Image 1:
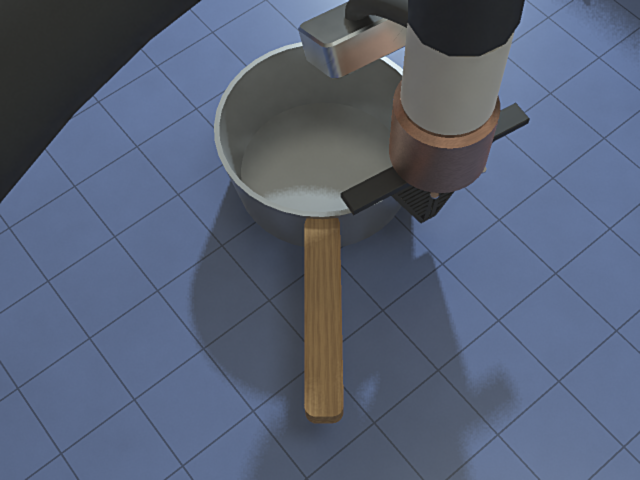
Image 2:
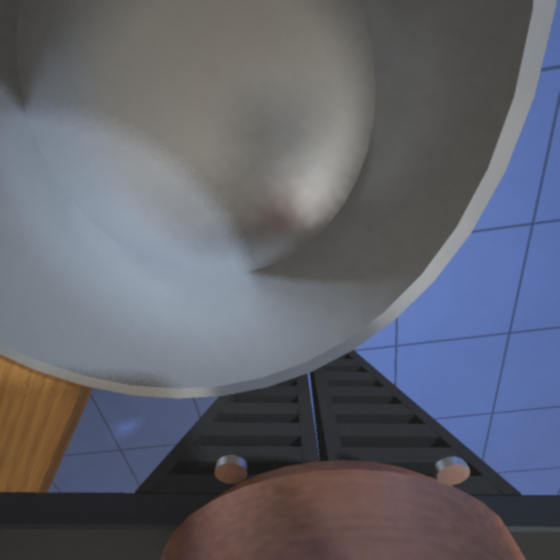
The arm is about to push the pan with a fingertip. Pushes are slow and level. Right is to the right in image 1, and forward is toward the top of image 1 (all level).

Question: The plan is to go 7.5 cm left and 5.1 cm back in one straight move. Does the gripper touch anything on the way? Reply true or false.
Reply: true
